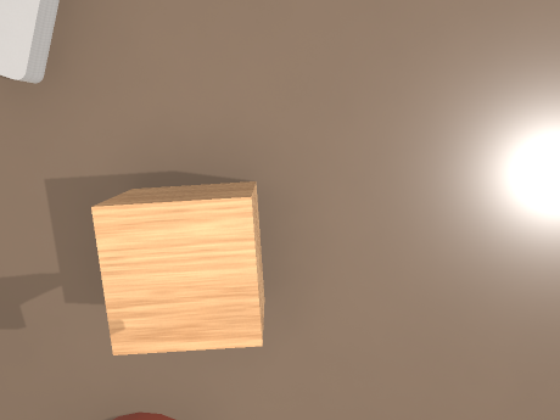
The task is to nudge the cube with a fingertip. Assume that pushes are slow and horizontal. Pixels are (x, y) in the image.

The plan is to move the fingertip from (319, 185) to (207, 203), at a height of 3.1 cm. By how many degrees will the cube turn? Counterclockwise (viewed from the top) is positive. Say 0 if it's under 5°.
28
